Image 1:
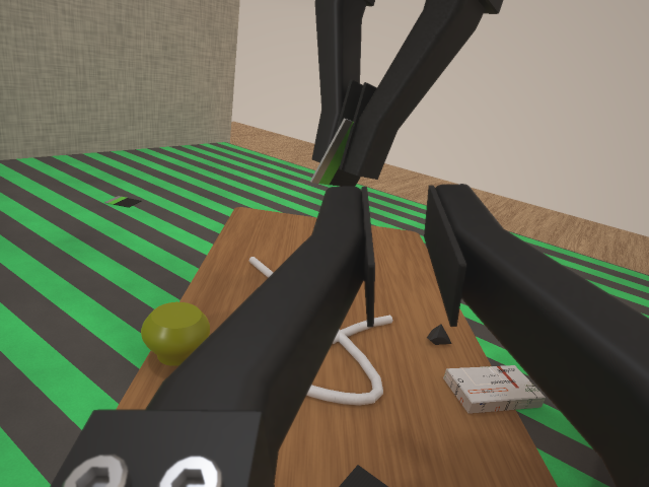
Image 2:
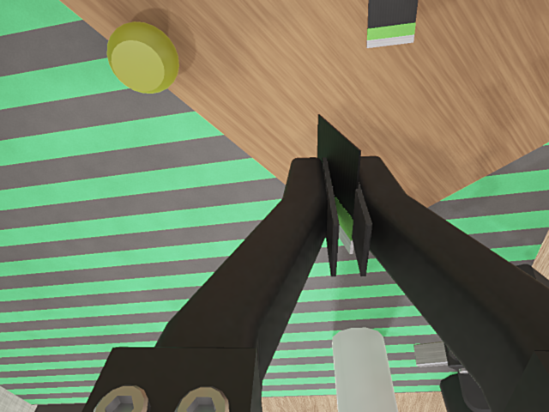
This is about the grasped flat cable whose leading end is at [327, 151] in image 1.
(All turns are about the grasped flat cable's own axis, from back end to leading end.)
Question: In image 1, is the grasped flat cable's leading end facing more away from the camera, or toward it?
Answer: Toward

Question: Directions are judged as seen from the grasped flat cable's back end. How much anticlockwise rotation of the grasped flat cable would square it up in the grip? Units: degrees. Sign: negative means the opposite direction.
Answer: -16.3
